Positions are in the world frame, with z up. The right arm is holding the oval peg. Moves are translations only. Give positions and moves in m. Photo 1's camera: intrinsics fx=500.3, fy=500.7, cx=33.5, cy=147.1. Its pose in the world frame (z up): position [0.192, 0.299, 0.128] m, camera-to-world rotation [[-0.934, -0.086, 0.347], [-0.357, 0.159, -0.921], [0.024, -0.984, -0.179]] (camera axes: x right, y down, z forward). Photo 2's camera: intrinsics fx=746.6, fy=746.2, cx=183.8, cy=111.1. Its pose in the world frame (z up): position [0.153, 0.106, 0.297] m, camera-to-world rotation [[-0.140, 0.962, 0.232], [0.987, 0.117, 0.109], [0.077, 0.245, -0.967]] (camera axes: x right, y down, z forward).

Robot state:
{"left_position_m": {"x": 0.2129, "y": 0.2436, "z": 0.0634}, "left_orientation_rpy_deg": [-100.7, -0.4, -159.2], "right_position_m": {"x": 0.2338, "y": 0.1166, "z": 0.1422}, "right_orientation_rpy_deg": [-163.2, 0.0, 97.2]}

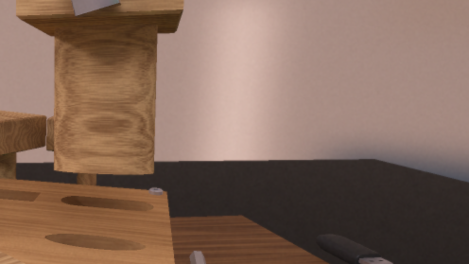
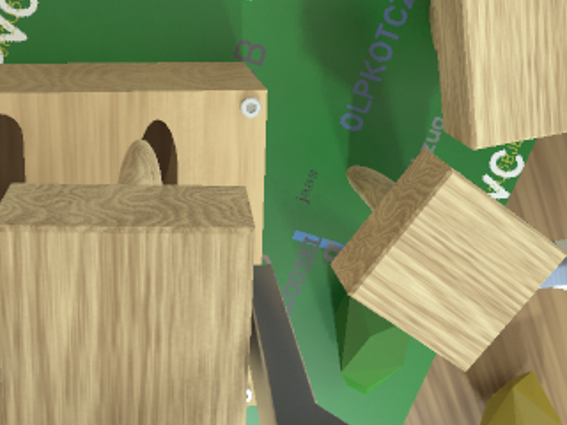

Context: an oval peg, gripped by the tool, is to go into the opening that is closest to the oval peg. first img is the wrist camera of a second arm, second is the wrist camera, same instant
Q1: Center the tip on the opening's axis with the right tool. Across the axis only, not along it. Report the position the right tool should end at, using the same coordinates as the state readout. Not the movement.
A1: {"x": 0.2341, "y": 0.1231, "z": 0.1422}
